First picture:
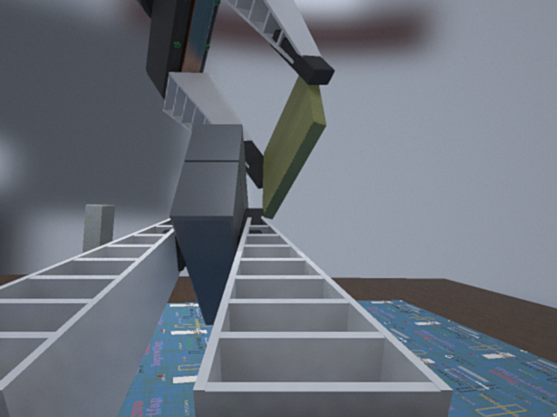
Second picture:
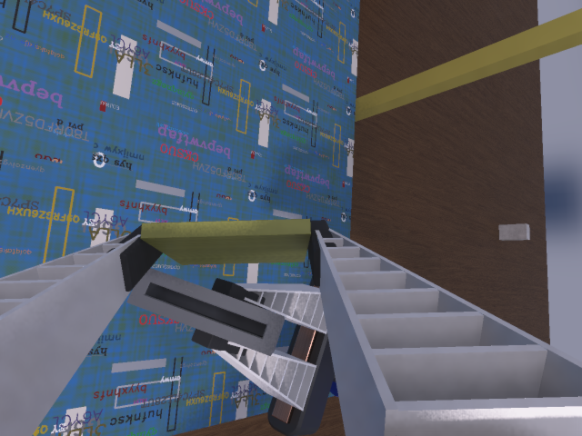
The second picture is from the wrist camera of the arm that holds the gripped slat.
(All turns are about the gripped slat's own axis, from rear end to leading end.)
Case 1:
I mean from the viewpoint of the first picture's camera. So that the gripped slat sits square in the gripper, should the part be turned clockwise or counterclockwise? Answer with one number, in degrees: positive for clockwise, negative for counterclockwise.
0

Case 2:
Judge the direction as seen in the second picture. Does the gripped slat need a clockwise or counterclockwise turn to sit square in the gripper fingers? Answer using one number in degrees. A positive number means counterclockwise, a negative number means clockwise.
0

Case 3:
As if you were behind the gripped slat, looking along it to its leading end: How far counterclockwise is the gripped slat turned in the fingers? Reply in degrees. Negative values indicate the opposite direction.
0
